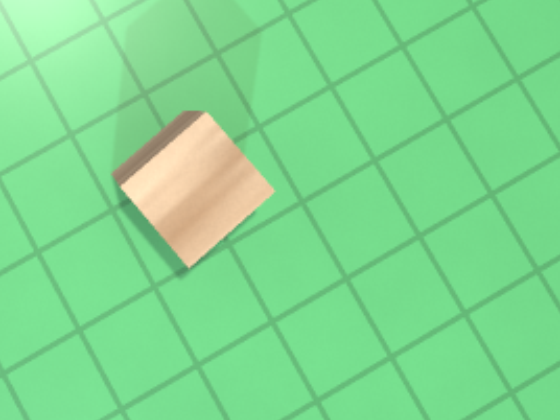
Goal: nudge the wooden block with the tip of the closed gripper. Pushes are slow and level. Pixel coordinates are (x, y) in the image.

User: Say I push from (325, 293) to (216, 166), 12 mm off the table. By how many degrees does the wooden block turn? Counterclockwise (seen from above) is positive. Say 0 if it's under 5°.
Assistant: 42
